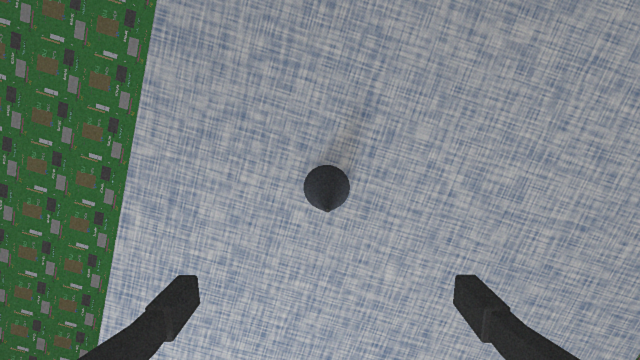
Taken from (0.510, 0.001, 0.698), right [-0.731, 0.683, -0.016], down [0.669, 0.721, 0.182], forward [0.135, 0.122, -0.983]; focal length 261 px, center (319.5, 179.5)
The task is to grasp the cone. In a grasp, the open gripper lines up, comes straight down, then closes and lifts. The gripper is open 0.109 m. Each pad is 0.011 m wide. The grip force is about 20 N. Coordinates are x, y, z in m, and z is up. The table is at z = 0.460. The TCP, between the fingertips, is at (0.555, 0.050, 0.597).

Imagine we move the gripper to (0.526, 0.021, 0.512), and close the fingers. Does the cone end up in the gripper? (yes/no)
no

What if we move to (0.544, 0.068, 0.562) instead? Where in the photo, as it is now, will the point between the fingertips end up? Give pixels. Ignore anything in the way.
(359, 263)

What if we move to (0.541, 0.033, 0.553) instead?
(322, 210)

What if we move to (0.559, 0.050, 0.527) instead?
(320, 234)
